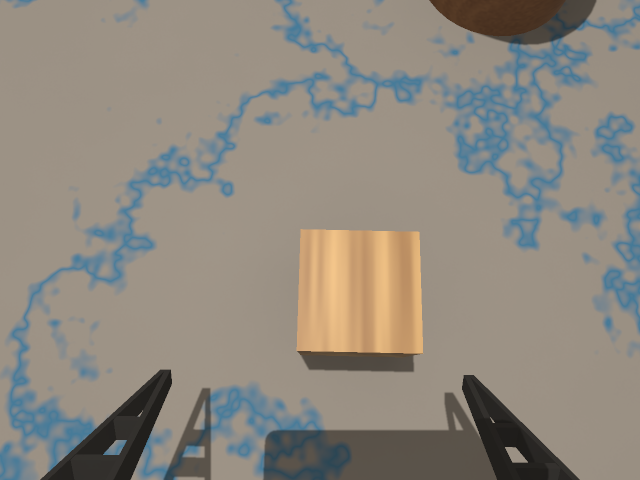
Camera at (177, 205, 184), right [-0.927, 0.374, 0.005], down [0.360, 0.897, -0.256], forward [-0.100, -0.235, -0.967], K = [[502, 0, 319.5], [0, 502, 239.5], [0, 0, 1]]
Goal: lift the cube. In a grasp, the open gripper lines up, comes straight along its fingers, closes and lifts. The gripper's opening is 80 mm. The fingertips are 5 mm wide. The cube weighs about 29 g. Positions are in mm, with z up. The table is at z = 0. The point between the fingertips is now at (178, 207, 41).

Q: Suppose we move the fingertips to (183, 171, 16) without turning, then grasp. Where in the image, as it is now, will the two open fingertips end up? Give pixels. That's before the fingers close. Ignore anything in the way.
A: (143, 278) and (380, 283)

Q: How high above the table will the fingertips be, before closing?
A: 16 mm

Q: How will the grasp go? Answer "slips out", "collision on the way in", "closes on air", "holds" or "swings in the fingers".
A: collision on the way in

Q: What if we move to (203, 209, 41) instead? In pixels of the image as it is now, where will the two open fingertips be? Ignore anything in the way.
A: (84, 419) and (381, 424)
